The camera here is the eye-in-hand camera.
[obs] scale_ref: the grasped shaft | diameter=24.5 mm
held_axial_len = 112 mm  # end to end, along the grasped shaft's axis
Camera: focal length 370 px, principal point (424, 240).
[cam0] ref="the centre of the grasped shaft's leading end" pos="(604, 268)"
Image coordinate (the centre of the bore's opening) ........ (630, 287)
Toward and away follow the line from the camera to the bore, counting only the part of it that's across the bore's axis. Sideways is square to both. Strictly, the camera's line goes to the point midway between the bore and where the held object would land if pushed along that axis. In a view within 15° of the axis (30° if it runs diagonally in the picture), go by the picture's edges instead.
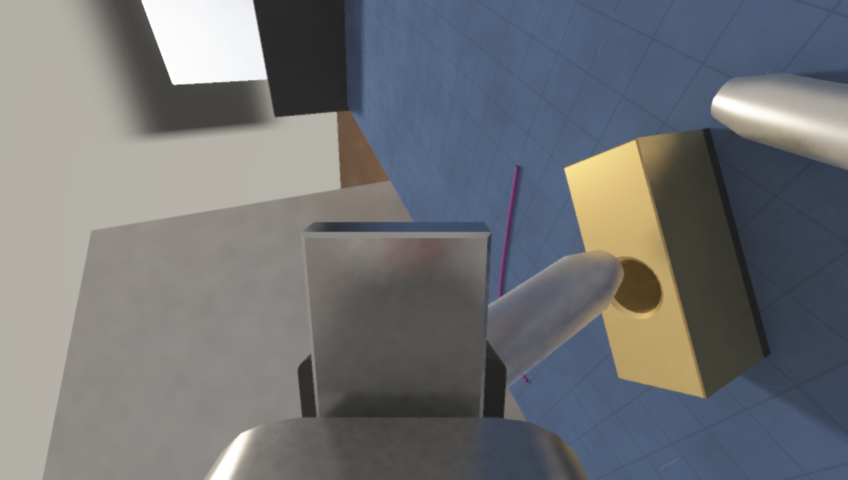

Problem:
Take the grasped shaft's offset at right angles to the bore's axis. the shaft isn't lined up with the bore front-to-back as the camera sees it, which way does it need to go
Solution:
back, away from the camera
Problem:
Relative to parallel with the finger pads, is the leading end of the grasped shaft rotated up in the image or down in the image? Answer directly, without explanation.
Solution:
up
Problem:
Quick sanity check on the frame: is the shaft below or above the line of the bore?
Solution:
Above
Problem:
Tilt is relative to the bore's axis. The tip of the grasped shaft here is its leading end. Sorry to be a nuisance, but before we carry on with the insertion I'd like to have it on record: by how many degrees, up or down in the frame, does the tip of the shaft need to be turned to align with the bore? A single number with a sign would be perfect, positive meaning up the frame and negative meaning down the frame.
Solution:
-11.1°
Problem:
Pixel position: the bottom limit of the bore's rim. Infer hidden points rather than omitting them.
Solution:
(644, 313)
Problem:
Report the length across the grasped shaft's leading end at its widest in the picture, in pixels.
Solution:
42
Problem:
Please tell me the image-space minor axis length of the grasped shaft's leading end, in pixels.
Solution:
30
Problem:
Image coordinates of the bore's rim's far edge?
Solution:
(609, 294)
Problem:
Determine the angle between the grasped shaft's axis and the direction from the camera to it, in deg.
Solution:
44.0
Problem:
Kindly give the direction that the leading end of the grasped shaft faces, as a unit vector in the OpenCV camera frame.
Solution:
[0.81, -0.39, 0.44]
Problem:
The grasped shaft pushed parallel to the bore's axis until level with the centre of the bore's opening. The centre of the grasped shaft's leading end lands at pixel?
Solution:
(641, 254)
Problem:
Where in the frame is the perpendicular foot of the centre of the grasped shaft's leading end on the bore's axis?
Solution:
(594, 302)
